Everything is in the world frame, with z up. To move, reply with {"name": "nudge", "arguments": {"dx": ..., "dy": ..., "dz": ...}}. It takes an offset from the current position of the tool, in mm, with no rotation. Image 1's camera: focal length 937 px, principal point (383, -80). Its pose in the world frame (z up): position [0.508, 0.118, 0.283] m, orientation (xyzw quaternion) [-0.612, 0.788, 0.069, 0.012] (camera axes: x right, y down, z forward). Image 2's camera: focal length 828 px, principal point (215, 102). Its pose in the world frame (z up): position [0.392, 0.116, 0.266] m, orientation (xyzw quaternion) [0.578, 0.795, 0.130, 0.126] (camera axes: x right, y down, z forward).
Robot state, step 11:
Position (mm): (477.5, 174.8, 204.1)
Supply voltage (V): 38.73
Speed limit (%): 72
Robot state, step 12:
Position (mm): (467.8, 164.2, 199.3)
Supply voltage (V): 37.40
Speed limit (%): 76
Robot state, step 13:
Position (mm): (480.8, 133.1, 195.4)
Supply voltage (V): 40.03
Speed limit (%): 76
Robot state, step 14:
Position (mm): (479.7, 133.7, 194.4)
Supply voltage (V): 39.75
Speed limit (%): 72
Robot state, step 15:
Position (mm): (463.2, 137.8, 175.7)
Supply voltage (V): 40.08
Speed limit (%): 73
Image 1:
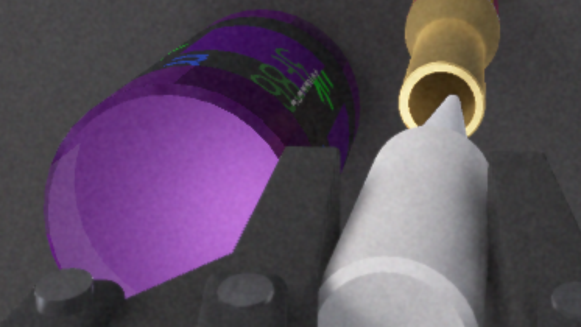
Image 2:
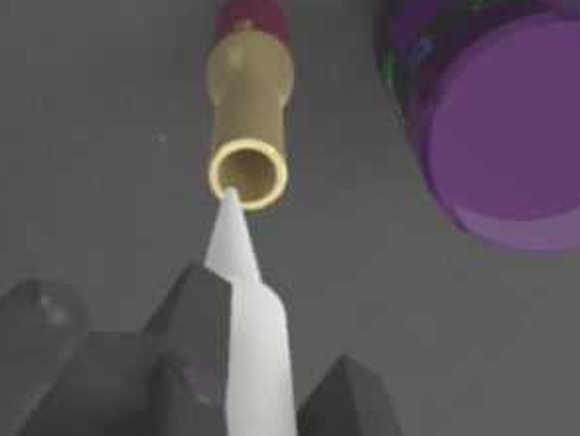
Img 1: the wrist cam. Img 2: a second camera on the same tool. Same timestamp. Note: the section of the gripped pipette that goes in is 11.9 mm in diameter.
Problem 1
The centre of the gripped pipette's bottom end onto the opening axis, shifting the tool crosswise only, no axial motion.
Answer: {"name": "nudge", "arguments": {"dx": -1.8, "dy": 2.7, "dz": 0.0}}
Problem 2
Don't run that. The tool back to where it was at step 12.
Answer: {"name": "nudge", "arguments": {"dx": 4.6, "dy": 26.4, "dz": 23.6}}
